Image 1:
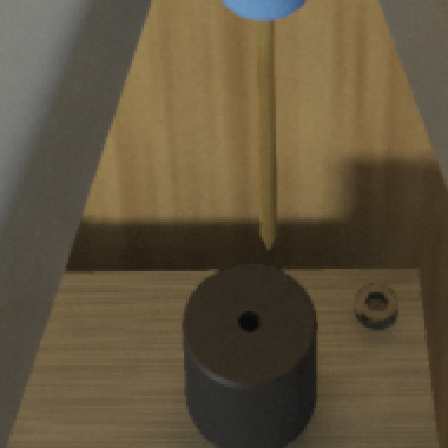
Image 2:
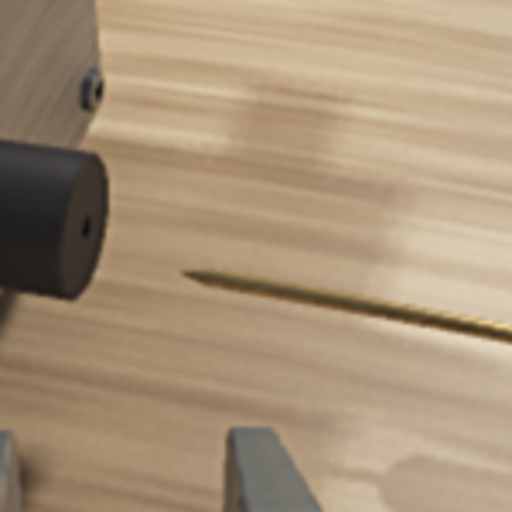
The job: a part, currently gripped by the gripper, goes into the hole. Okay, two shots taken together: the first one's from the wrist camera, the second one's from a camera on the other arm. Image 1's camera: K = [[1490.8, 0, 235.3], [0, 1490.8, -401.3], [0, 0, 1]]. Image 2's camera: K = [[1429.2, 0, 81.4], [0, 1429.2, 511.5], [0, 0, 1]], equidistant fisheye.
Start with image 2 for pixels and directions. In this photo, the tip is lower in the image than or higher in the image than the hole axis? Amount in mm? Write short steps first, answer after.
Tip at (180, 272), hole at (86, 227)
Gap along the axis ≈ 10.1 mm
Pushed straight in, it lands at (80, 254)
Its miss has a component of 27.4 px toward the bottom of the picture
Scale that way ≈ 10.22 px/mm
Offset = 27.4 / 10.22 = 2.7 mm
=> Lower, 2.7 mm
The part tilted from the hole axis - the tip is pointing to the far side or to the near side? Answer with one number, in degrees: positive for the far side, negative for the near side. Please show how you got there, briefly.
If it were straight, the part would be seen about 77° from end-on
It's seen about 77° from end-on
Its back end leans 77 - 77 = 0°
=> 0
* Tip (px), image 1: (269, 249)
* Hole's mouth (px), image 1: (249, 321)
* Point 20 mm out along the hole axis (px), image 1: (246, 200)
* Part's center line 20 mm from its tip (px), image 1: (266, 121)
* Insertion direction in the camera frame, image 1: [0.02, 0.86, 0.50]
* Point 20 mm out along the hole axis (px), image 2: (287, 263)
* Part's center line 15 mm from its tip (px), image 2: (334, 300)
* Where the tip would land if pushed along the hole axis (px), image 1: (269, 308)
